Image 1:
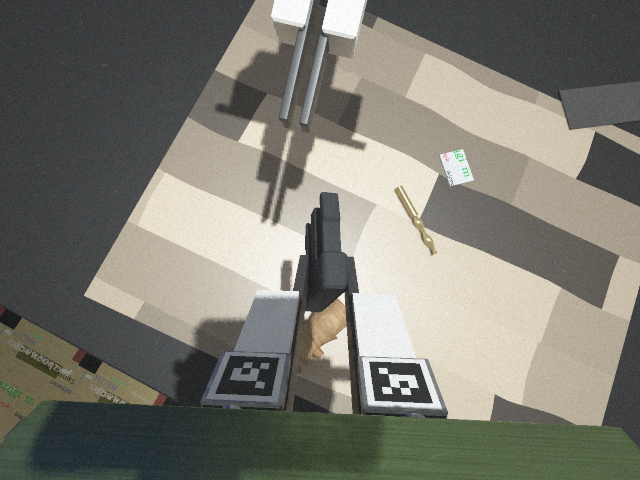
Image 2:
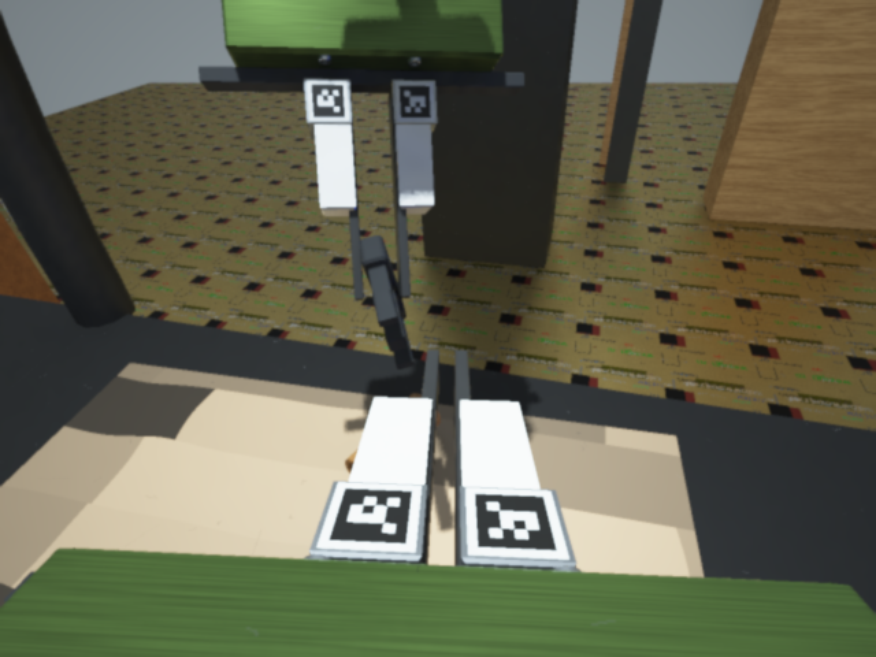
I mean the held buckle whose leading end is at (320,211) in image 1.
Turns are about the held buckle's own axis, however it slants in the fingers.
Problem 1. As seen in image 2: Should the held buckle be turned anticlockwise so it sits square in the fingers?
No
